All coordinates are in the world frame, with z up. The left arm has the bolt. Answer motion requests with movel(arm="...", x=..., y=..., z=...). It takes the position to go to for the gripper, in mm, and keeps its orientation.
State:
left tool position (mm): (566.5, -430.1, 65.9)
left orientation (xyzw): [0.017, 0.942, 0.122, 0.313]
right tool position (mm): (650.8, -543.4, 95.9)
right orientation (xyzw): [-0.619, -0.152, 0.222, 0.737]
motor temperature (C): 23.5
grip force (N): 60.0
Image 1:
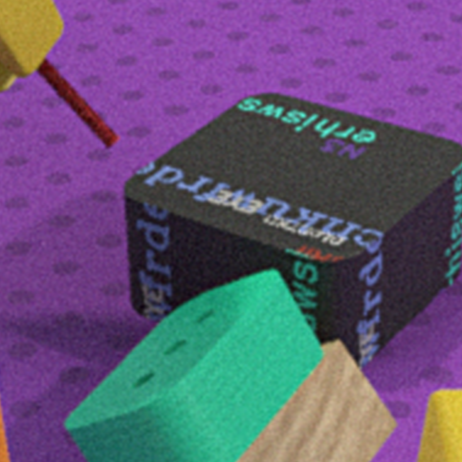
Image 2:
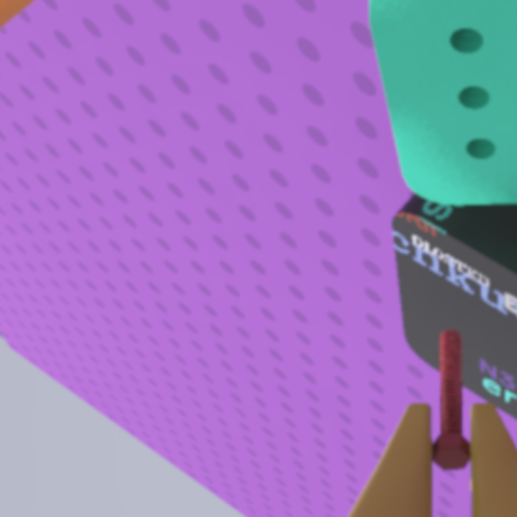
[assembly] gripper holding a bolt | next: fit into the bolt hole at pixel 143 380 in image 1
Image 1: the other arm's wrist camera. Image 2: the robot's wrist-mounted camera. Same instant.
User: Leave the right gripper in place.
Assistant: movel(arm="right", x=650.8, y=-543.4, z=95.9)
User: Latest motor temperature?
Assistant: 23.5 C
